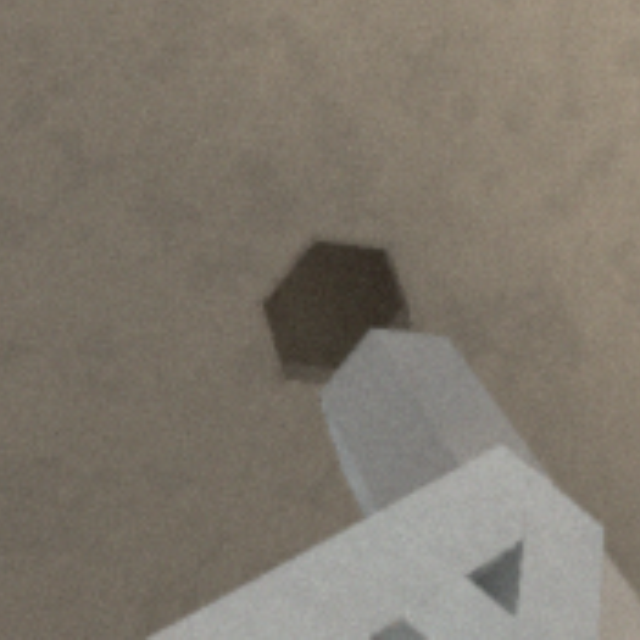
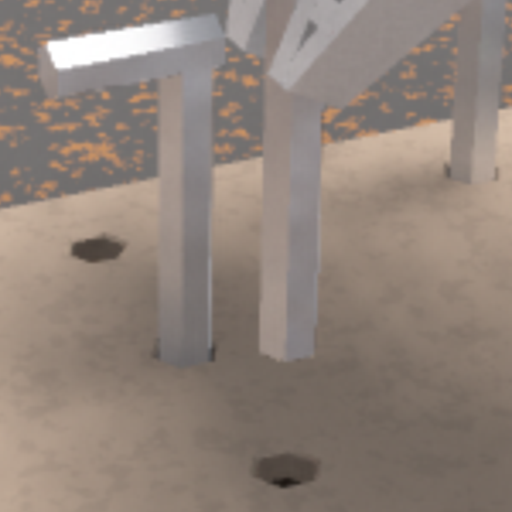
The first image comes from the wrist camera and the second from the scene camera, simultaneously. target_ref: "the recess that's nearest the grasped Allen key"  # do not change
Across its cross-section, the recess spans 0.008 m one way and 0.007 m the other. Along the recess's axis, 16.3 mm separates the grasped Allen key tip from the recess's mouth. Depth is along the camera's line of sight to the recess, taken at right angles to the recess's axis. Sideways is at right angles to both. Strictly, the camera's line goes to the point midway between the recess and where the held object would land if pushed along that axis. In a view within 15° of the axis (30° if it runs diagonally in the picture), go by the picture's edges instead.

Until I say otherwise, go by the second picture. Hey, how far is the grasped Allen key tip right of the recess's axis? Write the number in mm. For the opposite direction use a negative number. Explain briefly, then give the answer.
Leading end at (287, 349), recess at (285, 467)
Gap along the axis ≈ 16.3 mm
Pushed straight in, it lands at (284, 467)
Its miss has a component of 1.2 px left
Scale that way ≈ 8.51 px/mm
Offset = 1.2 / 8.51 = 0.1 mm
Answer: -0.1
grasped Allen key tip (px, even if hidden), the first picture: (393, 400)
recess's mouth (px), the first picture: (339, 316)
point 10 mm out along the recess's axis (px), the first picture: (370, 367)
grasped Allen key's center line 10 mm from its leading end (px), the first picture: (433, 465)
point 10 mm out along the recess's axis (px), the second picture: (287, 395)
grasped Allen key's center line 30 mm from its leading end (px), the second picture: (293, 113)
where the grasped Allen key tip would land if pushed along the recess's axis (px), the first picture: (341, 314)
